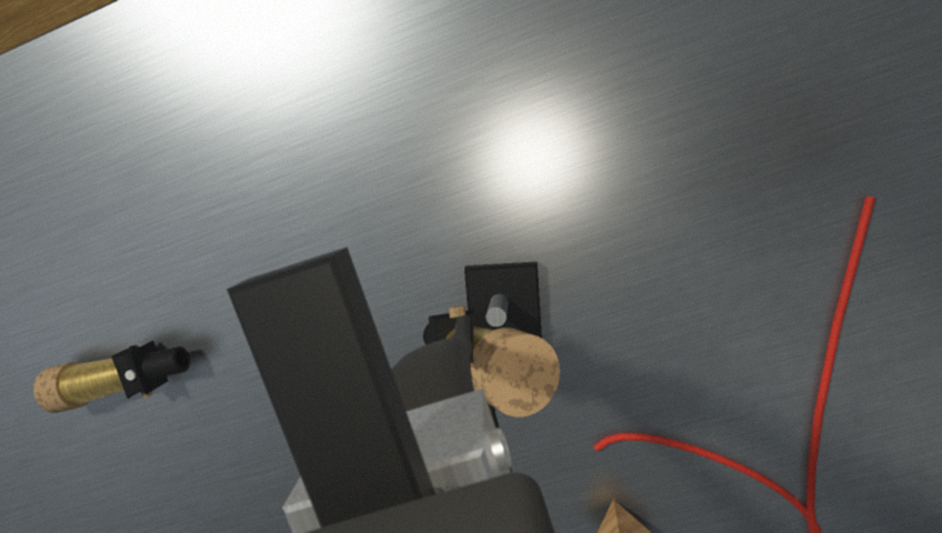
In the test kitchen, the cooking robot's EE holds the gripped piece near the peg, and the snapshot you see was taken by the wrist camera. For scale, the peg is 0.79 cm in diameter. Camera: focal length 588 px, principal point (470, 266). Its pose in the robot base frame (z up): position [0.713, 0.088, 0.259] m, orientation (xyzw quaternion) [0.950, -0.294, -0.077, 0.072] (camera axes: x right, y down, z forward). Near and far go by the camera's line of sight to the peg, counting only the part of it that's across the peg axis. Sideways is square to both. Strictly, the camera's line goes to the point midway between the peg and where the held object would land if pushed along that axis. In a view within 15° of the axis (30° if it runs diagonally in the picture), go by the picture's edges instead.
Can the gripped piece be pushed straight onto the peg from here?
Not yet. Tilt the gripped piece's tail end 24 degrees left and 18 degrees away from the camera, pivoting on its leading end. Move the gripped piece 18.3 mm right and 10.6 mm toward the camera. Then slide it straight on.
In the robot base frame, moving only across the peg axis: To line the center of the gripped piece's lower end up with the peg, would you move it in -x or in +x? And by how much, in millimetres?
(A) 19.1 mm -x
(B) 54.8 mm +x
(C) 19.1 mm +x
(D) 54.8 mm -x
C
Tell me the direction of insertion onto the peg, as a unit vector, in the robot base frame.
[0.00, 0.00, -1.00]
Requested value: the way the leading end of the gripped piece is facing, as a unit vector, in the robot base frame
[-0.46, 0.17, -0.87]
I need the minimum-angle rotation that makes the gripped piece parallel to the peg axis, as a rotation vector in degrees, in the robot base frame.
[-10, -27, 0]
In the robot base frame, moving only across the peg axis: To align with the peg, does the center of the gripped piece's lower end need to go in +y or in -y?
-y
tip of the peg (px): (496, 317)
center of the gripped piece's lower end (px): (438, 334)
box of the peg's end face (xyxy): [486, 307, 506, 326]
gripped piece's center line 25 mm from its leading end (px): (462, 346)
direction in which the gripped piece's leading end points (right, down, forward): [-0.38, -0.05, 0.92]
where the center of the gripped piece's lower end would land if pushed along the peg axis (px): (443, 324)
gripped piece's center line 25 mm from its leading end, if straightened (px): (426, 357)
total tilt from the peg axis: 29 degrees
